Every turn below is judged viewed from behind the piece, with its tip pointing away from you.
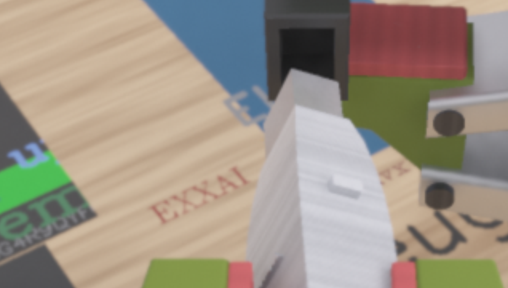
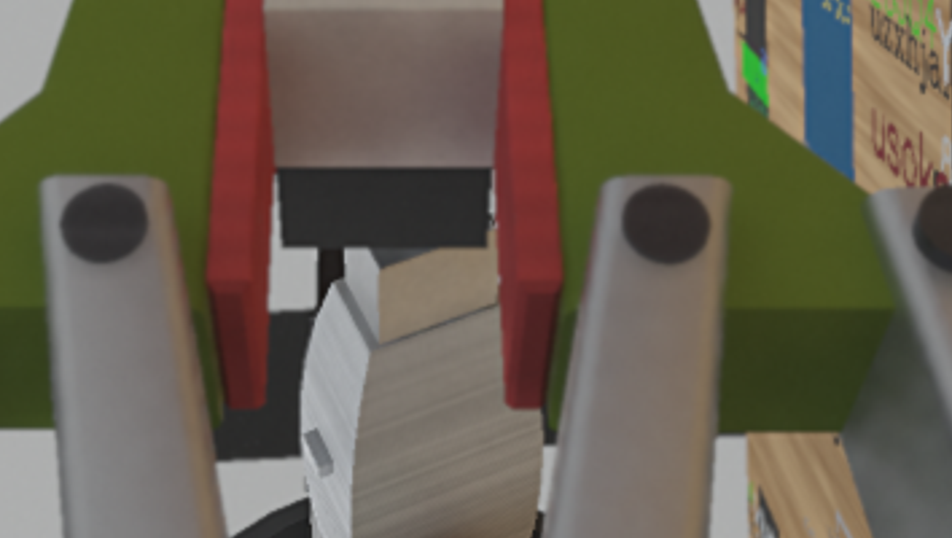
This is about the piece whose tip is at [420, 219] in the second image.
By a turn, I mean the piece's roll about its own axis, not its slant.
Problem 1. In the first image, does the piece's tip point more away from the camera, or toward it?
away

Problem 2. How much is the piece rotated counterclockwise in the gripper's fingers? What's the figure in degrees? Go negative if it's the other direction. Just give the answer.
-24

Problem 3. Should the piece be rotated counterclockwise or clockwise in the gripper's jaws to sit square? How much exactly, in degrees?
counterclockwise, 24°
